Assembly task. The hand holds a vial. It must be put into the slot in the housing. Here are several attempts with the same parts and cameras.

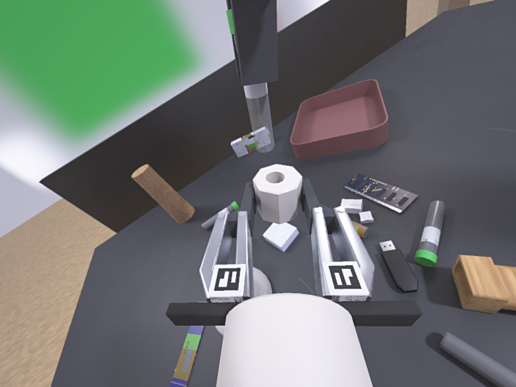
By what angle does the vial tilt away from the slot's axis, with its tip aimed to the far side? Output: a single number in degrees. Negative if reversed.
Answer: 3
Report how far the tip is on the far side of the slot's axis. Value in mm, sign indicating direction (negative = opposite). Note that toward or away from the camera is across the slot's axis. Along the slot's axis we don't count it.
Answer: 2.4
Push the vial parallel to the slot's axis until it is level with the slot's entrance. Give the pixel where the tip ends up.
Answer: (267, 176)

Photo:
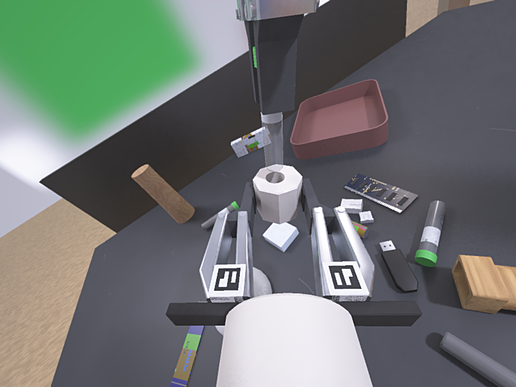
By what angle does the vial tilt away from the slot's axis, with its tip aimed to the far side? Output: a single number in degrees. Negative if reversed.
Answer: 0
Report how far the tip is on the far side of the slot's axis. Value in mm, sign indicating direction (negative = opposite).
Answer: 0.0
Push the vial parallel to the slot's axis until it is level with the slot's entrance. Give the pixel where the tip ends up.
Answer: (275, 177)

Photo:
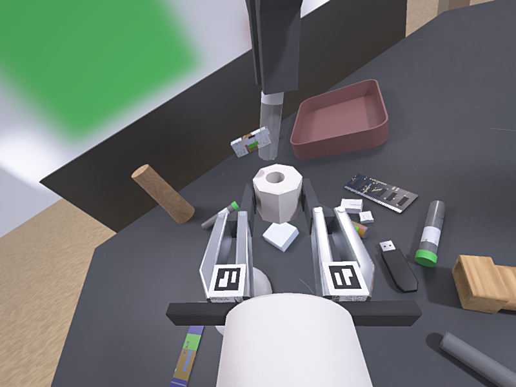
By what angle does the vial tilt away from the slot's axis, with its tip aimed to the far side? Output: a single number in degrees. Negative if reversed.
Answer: -4
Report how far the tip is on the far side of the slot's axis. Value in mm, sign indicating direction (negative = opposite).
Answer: -0.7
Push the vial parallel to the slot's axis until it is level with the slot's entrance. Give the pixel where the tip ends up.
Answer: (269, 178)

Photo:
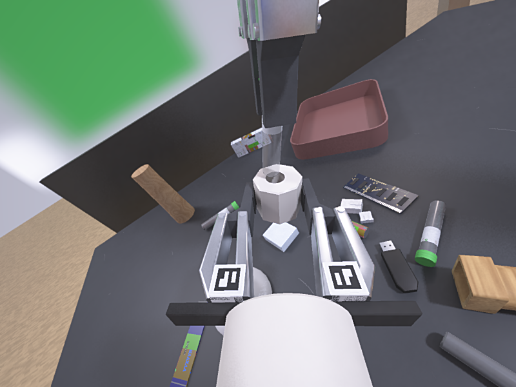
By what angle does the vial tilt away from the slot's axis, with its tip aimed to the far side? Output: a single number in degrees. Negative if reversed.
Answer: 5
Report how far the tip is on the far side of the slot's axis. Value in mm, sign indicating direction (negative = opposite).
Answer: 3.4
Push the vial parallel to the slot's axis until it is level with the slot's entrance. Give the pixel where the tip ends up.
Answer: (271, 175)

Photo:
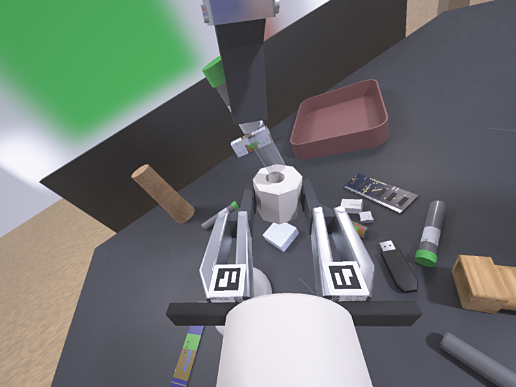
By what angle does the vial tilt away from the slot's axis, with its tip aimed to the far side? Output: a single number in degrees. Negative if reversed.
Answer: 5
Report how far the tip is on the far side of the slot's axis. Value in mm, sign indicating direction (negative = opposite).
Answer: -6.9
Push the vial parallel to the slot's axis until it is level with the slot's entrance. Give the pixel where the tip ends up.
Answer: (277, 182)

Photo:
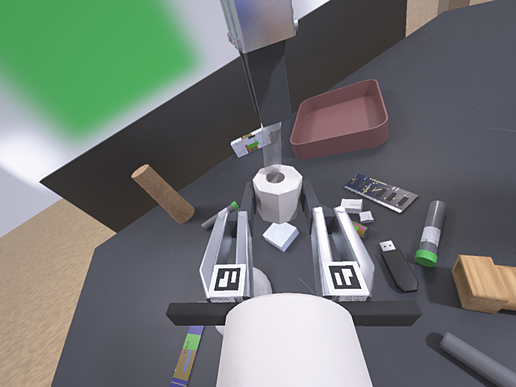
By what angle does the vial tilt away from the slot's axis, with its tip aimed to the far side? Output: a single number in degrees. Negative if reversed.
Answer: 3
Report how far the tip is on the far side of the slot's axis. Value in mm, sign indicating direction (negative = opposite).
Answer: 7.5
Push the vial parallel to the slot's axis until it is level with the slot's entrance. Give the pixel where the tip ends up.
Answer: (272, 171)

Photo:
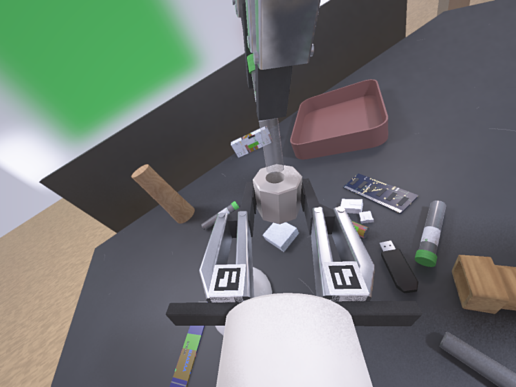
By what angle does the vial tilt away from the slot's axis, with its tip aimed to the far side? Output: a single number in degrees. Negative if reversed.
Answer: -20
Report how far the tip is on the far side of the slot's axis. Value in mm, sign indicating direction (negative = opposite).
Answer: -2.4
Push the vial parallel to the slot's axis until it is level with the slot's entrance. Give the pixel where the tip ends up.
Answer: (275, 179)

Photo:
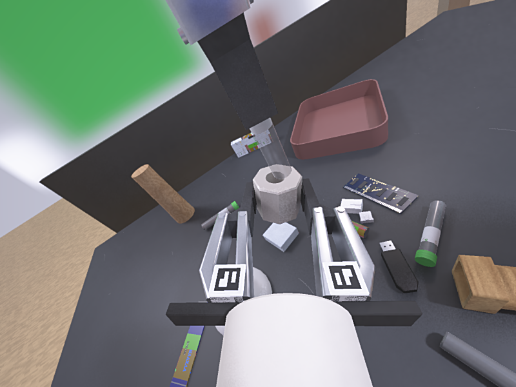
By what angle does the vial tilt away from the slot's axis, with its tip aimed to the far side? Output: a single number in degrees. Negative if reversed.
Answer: 3
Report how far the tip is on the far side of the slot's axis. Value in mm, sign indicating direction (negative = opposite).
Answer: -12.5
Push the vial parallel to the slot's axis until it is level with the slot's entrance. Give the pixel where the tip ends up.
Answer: (283, 187)
